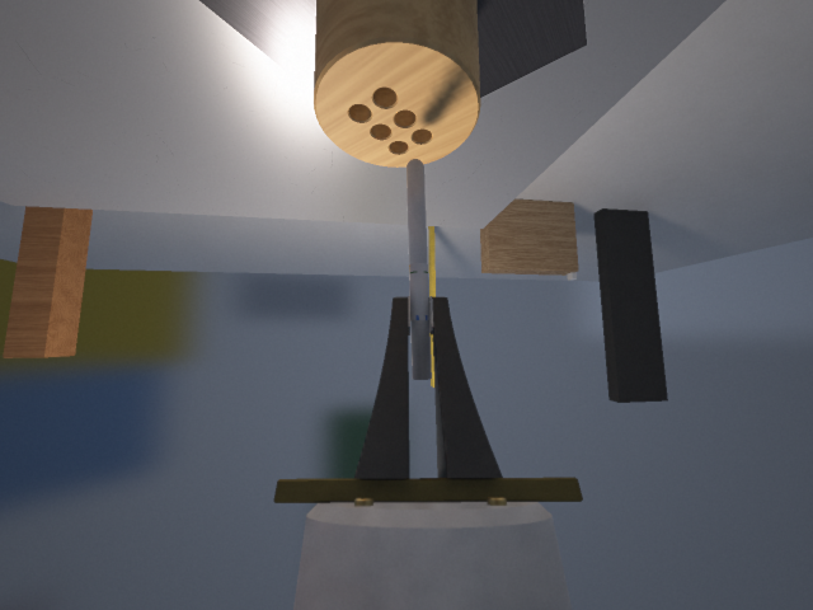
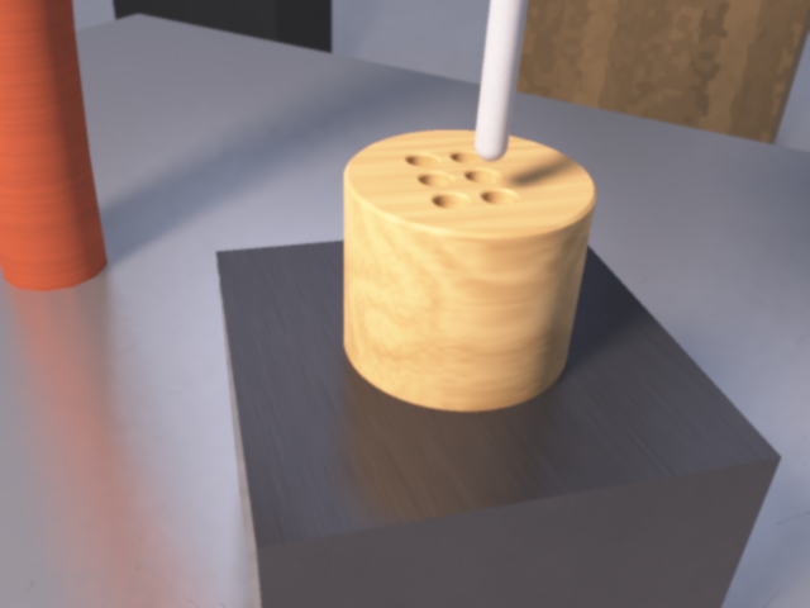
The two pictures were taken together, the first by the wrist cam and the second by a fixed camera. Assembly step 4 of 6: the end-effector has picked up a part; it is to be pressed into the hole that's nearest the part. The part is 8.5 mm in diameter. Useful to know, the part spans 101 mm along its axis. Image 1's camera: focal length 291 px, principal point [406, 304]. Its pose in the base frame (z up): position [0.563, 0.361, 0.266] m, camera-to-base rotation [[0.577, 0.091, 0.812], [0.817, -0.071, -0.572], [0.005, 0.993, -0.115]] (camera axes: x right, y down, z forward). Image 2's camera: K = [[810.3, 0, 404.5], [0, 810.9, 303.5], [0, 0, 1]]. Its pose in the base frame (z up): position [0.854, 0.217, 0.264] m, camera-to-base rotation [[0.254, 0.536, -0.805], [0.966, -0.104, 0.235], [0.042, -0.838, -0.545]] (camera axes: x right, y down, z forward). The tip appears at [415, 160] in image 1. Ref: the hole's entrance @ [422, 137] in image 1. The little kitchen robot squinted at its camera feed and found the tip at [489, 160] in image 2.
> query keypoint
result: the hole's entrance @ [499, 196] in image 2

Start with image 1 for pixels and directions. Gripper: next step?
Move the part 3.4 mm right and 1.7 mm toward the camera. Then push it straight in.
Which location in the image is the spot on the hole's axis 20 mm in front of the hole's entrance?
[422, 177]
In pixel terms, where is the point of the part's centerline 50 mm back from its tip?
[418, 264]
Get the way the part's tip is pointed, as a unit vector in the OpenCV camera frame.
[-0.03, -0.99, 0.10]
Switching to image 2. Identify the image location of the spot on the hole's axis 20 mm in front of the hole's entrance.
[507, 124]
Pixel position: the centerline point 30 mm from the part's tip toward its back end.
[504, 43]
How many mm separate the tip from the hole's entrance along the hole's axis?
10.4 mm
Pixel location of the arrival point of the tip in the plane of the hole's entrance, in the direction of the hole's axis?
[485, 197]
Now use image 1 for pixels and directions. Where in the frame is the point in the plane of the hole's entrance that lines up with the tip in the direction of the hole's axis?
[414, 139]
